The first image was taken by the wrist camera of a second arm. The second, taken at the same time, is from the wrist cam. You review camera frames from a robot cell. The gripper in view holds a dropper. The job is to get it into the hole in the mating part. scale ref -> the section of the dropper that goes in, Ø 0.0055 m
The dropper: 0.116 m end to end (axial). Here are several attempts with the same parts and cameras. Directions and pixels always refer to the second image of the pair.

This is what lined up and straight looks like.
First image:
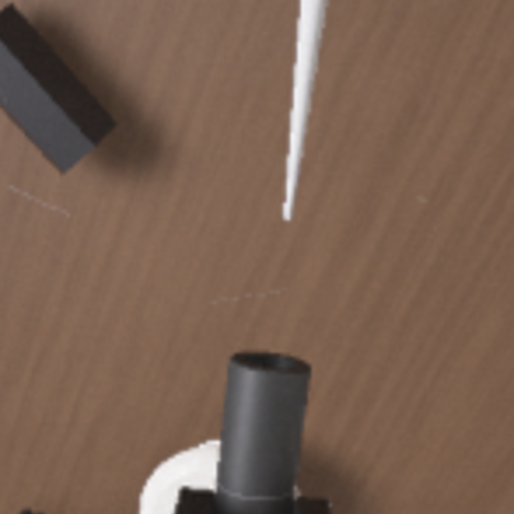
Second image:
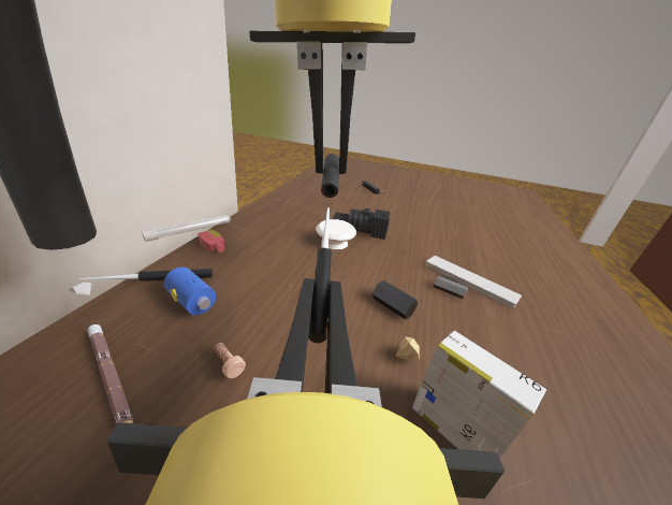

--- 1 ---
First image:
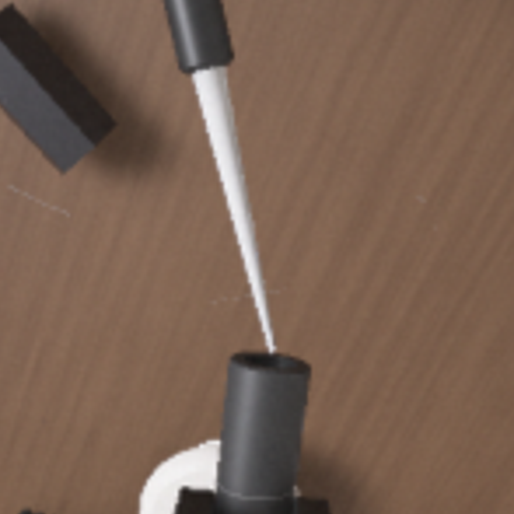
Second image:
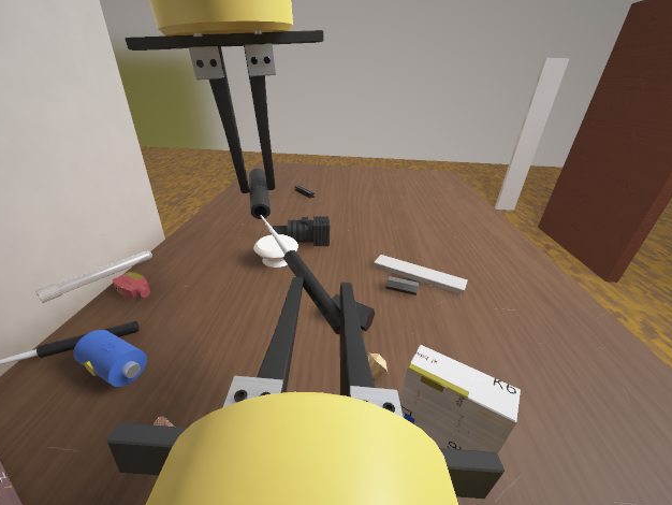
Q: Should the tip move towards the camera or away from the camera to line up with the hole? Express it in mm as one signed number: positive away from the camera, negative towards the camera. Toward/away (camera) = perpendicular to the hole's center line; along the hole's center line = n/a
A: -2.7

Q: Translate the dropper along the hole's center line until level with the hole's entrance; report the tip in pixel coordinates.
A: [260, 214]

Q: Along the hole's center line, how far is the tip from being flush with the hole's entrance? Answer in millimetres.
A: 1.5 mm

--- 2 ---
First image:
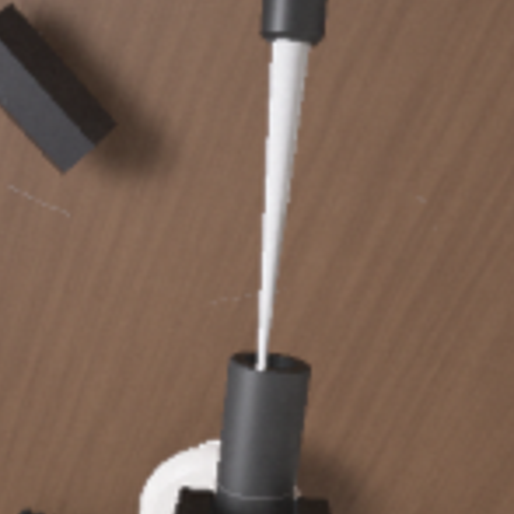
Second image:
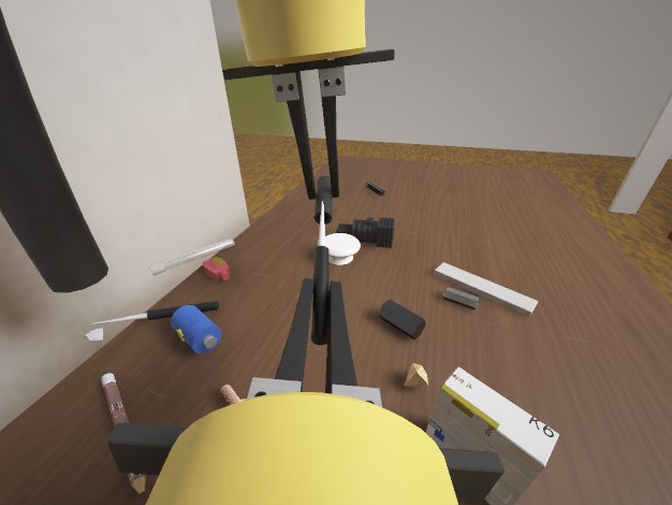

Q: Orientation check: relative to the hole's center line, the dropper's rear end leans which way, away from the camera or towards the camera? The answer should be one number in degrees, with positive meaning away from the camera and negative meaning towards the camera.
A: +2.5

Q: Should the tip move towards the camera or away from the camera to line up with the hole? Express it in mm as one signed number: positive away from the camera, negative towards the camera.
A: +19.1

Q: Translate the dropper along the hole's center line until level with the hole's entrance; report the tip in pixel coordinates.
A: [322, 199]

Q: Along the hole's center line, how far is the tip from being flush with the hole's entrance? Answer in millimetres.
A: 3.0 mm

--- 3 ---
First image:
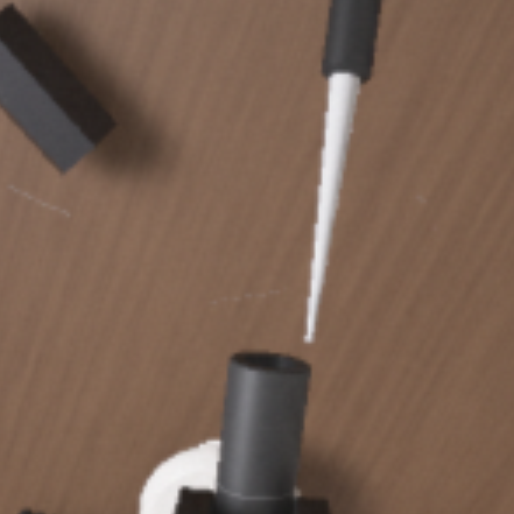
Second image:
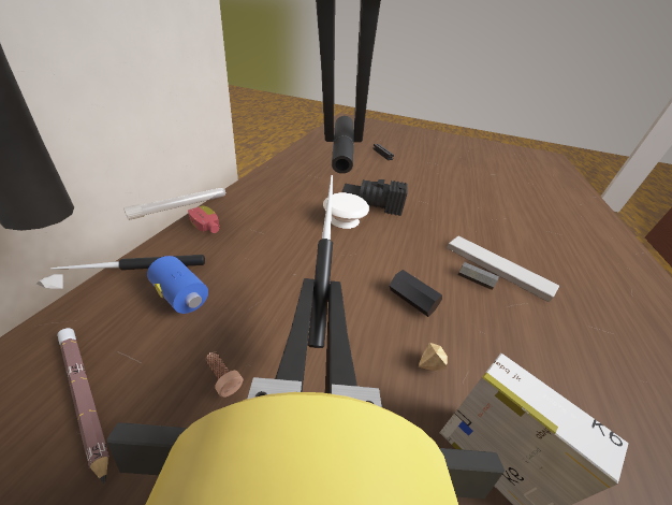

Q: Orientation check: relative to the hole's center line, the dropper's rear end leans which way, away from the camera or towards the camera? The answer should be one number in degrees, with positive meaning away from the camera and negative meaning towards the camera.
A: +17.8

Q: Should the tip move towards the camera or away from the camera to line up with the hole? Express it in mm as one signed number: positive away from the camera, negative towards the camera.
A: -7.2

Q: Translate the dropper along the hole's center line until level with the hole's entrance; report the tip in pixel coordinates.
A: [332, 172]

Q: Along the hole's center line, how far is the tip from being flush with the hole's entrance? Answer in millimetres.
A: 3.1 mm
